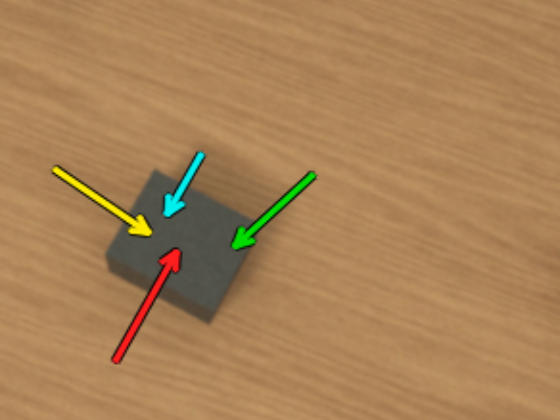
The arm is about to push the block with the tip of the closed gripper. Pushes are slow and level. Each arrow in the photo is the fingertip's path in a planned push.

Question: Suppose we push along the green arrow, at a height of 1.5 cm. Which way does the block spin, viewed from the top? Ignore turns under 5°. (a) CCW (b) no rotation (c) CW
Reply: c
